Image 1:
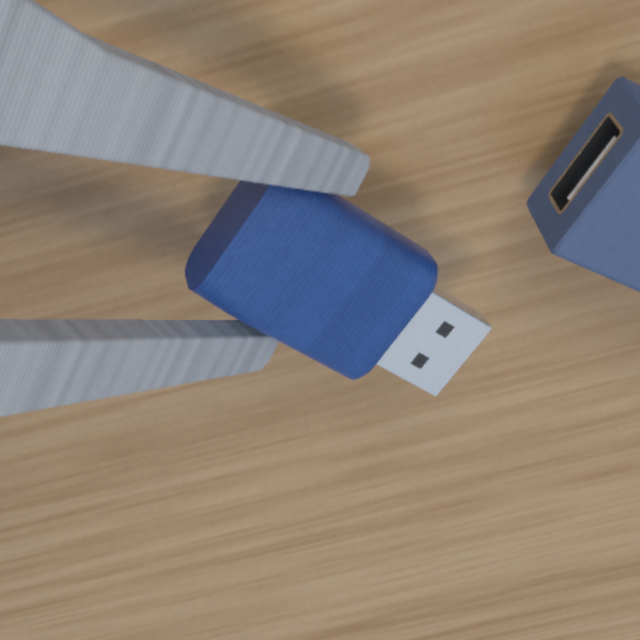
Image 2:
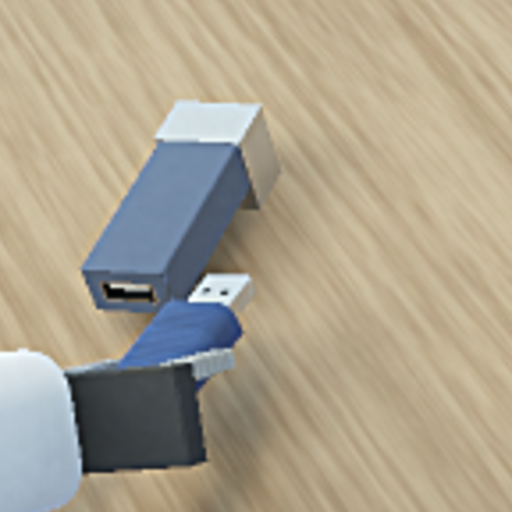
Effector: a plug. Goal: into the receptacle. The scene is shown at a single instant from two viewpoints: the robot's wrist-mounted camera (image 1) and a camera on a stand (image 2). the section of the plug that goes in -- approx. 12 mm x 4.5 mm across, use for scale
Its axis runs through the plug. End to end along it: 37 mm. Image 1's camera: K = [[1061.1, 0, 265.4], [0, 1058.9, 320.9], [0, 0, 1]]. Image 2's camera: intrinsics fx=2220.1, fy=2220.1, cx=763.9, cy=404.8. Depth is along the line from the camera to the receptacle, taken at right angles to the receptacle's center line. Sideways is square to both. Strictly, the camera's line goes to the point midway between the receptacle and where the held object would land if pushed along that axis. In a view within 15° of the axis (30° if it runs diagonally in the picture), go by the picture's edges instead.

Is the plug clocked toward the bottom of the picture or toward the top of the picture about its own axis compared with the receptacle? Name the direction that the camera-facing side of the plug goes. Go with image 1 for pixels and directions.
Up
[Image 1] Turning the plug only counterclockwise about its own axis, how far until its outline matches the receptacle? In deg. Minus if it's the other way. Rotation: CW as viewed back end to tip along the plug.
-10
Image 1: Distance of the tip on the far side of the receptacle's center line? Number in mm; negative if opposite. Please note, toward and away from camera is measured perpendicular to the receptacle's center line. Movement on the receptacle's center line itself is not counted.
+5.0
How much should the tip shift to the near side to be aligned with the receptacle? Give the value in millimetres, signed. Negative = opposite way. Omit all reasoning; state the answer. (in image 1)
+5.0
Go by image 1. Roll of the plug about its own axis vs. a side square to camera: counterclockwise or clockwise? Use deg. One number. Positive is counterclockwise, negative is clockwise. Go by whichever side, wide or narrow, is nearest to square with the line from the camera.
-15
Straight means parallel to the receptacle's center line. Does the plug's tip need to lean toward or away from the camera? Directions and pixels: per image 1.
It needs to lean toward the camera.
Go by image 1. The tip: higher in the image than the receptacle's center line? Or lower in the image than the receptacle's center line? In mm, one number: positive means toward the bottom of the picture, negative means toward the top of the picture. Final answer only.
+28.7
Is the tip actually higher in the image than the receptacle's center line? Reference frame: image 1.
No
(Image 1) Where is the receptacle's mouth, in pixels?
x=584, y=164
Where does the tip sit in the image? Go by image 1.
x=459, y=355
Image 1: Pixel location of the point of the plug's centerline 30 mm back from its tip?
x=277, y=250
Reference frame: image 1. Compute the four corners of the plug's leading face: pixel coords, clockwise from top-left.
x=481, y=312, x=493, y=328, x=436, y=398, x=426, y=380
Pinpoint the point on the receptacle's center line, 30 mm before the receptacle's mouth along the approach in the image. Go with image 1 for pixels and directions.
x=379, y=66
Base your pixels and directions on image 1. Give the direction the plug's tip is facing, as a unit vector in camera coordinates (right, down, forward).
[0.81, 0.44, 0.40]
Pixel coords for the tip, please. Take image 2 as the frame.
x=233, y=282
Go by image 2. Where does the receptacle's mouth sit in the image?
x=128, y=292
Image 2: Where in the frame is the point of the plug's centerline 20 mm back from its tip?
x=186, y=341
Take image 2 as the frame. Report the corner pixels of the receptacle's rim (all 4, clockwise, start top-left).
x=101, y=282, x=150, y=286, x=156, y=301, x=107, y=298
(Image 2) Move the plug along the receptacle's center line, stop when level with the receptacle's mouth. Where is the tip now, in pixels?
x=236, y=276
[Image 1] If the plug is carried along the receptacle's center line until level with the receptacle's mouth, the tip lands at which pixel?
x=471, y=360
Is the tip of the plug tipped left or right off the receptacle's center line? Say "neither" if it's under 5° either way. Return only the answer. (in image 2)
Right
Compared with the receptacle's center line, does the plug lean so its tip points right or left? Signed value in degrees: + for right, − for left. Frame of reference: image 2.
+7
